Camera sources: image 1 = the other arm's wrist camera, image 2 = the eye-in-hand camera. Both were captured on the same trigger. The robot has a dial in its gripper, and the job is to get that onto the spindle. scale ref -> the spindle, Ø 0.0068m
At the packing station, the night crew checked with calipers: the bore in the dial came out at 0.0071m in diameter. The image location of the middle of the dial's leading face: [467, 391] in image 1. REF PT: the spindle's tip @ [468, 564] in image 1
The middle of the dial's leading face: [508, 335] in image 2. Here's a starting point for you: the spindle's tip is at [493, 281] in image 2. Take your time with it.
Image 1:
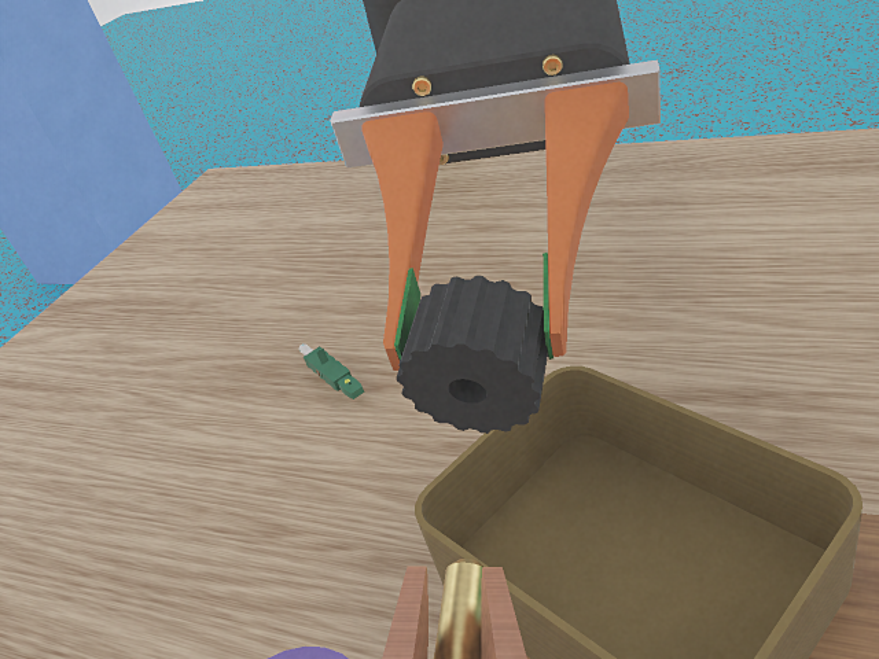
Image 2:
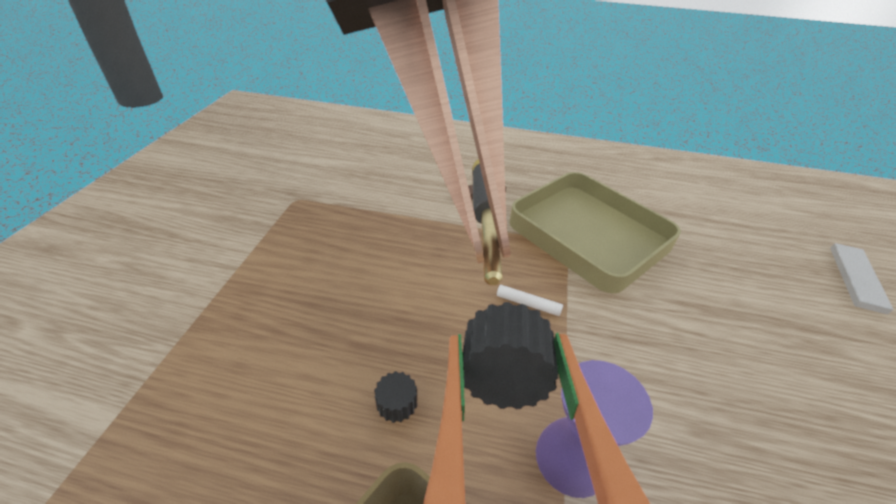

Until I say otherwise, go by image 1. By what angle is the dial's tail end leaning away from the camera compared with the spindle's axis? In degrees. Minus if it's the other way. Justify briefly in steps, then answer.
Leading end at [467, 391]
10 mm back along its center line: [477, 349]
If it were straight, that would be at [473, 350]
The difference has a component of 2.3 px nearer to the camera
At about 3.58 px/mm, that's 2.3 / 3.58 = 0.6 mm
Its tail end leans asin(0.6 / 10) = 3° that way, so its leading end points further from the camera
=> -3
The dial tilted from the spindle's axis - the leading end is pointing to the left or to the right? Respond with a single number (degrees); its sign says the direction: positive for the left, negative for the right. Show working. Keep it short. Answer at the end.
Leading end at [467, 391]
10 mm back along its center line: [477, 349]
If it were straight, that would be at [473, 350]
The difference has a component of 4.3 px to the right
At about 5.32 px/mm, that's 4.3 / 5.32 = 0.8 mm
Its tail end leans asin(0.8 / 10) = 5° that way, so its leading end points to the left
=> +5
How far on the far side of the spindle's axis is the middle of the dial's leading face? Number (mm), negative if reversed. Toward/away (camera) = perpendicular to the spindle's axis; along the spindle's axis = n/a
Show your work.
Image 1: leading end at [467, 391], spindle at [468, 564]
Image 2: leading end at [508, 335], spindle at [493, 281]
Let g be the gap along the axis, d the offset away from image 1's camera, and s the offset to the right in image 1
s ≈ -4.0 mm
In image 1 it looks 29.3 mm out along the axis: 0.89 g - 0.45 d - 0.01 s = 29.3
In image 2 it looks 16.5 mm out along the axis: 0.65 g + 0.75 d + 0.11 s = 16.5
Solving: g = 30.8 mm, d = -4.1 mm
=> -4.1
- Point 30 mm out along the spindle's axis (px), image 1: [487, 411]
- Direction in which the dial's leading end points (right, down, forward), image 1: [-0.21, 0.74, -0.64]
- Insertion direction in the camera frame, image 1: [-0.13, 0.71, -0.70]
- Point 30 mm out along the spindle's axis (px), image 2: [498, 344]
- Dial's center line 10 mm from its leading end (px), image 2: [508, 360]
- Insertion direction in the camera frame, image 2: [0.04, -0.59, 0.80]
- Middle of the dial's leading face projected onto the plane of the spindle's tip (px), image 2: [502, 270]
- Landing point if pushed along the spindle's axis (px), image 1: [444, 548]
